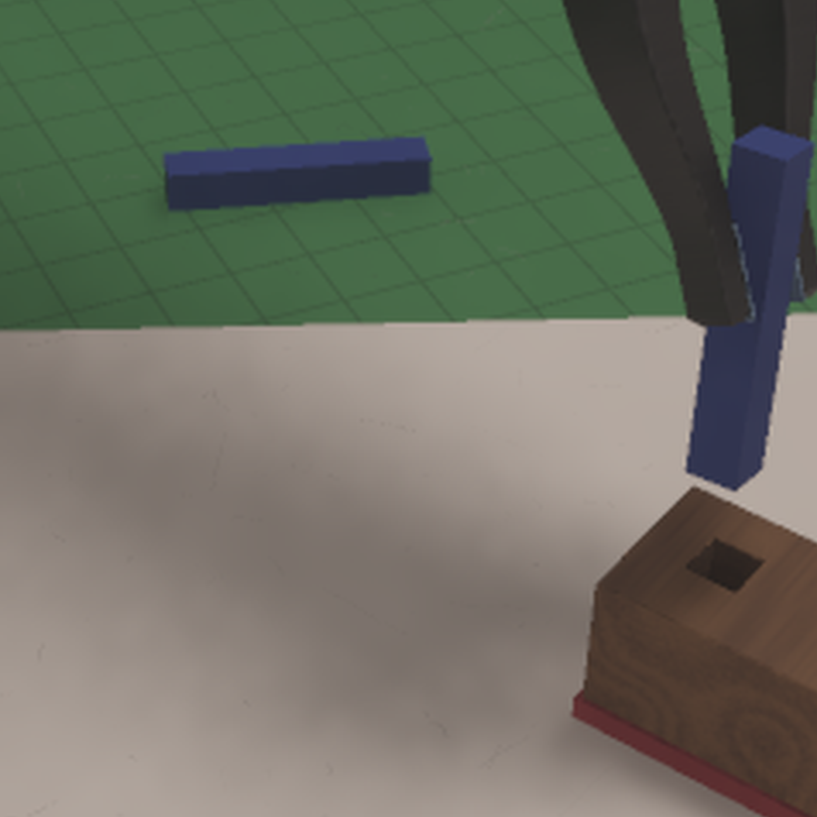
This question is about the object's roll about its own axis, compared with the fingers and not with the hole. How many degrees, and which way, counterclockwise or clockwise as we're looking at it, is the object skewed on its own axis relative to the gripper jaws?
15 degrees counterclockwise
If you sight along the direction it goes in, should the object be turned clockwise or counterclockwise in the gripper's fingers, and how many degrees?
Clockwise, 15 degrees
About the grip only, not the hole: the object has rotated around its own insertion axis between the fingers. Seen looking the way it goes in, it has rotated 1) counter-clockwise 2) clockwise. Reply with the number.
1
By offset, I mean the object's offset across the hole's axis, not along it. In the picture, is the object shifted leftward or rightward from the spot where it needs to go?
It's shifted leftward.
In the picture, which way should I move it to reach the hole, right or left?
right
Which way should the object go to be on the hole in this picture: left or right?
right
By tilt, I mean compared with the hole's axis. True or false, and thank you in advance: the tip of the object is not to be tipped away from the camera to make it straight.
False
